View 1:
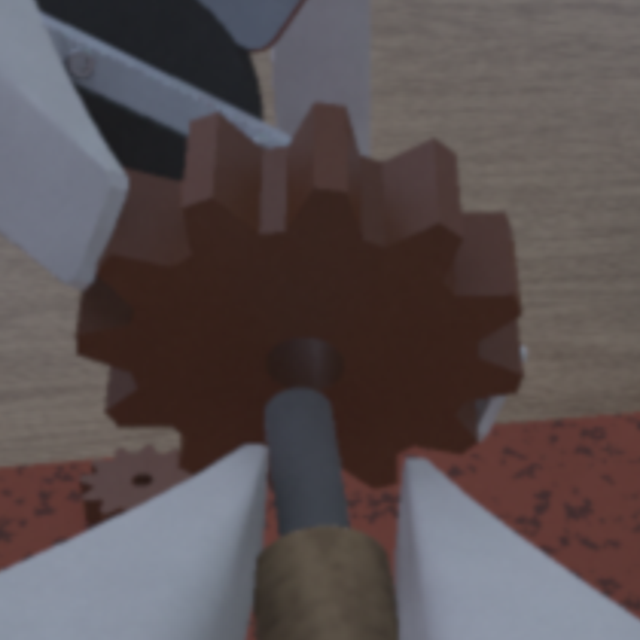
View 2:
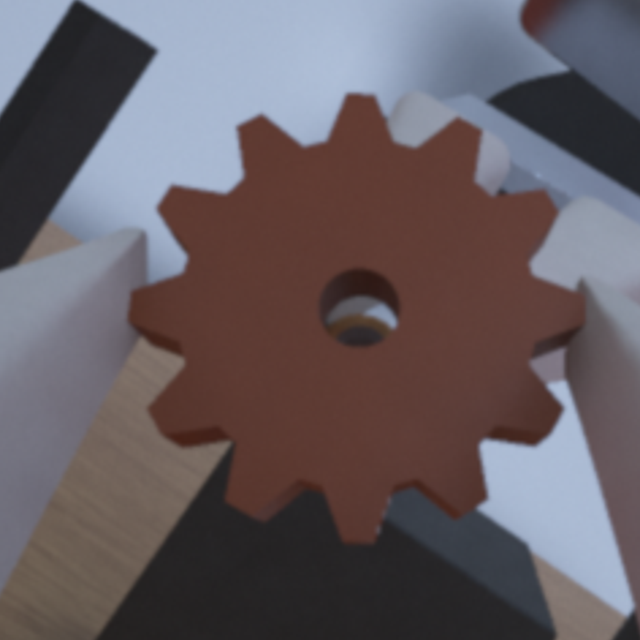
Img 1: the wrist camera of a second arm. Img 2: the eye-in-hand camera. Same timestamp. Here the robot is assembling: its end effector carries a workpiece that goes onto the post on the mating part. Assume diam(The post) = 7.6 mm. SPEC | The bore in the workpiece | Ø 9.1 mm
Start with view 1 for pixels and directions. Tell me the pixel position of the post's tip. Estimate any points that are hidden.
[296, 404]
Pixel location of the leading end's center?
[305, 365]
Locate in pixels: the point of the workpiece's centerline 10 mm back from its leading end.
[306, 302]
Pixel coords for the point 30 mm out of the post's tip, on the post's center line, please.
[274, 243]
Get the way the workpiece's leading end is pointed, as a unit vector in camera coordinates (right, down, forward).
[0.04, 0.85, -0.53]
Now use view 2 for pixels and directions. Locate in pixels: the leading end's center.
[361, 332]
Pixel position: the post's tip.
[360, 354]
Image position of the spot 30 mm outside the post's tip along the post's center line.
[362, 342]
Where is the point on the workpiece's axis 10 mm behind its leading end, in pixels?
[359, 314]
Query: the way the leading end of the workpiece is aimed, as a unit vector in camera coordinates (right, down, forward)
[-0.06, 0.19, 0.98]
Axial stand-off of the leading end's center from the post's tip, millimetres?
4 mm
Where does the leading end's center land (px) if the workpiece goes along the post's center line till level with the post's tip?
[361, 334]
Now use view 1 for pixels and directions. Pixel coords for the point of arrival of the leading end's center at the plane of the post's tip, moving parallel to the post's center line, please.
[309, 390]
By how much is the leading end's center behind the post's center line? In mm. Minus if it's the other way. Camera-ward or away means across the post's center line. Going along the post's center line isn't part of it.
-2
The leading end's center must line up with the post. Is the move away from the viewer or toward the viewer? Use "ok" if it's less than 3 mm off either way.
ok
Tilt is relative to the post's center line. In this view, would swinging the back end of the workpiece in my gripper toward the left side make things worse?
No
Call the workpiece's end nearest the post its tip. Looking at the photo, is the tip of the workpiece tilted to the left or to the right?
To the left.
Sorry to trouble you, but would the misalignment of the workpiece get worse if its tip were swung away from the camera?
Yes
